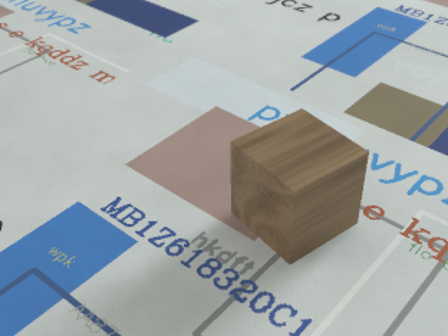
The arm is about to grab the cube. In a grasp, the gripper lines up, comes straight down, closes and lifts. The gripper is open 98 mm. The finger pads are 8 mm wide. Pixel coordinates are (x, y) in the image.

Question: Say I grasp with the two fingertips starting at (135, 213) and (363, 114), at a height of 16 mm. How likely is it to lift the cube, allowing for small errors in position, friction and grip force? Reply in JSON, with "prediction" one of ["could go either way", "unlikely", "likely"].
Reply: {"prediction": "could go either way"}
